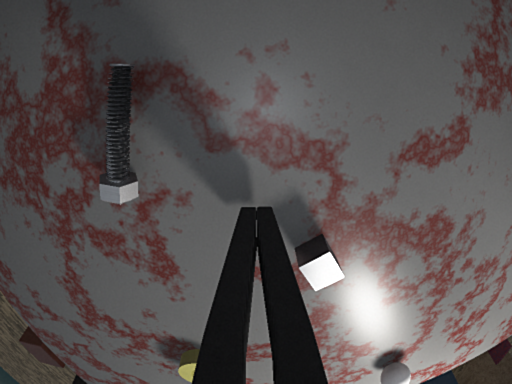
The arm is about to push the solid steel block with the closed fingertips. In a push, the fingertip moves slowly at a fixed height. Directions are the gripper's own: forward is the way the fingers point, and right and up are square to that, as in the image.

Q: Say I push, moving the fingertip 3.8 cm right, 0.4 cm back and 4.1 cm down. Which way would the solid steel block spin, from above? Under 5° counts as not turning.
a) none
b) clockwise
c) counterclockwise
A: c

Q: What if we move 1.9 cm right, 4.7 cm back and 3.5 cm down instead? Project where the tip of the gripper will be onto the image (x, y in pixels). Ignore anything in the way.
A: (291, 315)
